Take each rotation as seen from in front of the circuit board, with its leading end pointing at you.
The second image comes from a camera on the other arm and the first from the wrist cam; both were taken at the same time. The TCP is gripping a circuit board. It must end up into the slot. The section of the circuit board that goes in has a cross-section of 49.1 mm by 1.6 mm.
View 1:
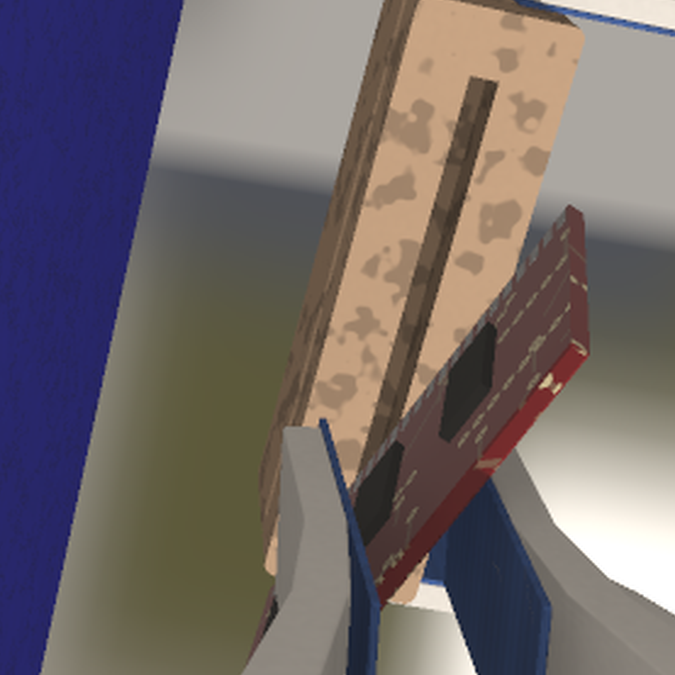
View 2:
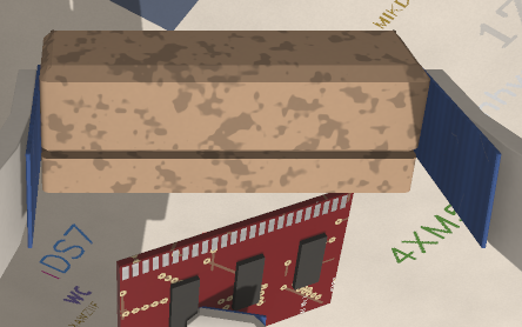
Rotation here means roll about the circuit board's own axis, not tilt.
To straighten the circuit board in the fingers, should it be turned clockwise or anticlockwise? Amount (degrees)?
clockwise, 31°
